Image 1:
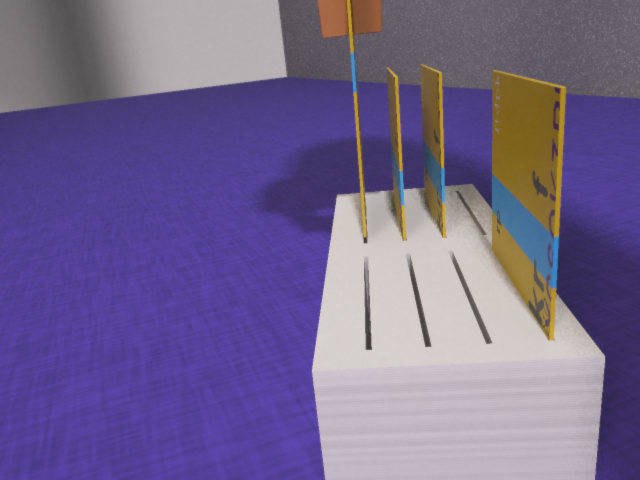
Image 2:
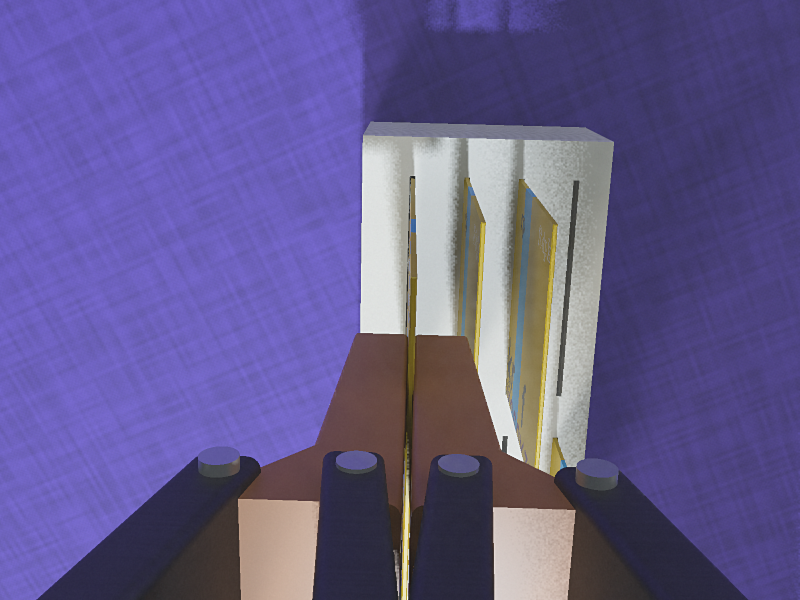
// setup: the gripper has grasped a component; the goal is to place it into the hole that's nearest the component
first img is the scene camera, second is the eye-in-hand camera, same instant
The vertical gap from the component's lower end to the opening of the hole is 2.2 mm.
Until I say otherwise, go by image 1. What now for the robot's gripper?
It's lined up and straight, so push it straight in.
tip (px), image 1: (364,212)
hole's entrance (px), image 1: (364,218)
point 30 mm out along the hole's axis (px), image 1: (358,138)
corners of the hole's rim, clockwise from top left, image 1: (362,199), (365,198), (367,242), (363,242)
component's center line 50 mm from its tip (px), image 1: (354,73)
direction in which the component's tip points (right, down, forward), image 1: [0.10, 0.93, 0.34]
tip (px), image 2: (409,290)
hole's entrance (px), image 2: (409,287)
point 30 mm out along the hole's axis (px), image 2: (408,326)
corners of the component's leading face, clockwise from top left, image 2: (410,184), (414,184), (408,388), (404,388)
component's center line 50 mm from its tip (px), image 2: (409,365)
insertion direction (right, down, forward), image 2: [0.02, -0.28, 0.96]
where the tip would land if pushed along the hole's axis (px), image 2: (409,287)
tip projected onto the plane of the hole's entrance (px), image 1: (365,218)
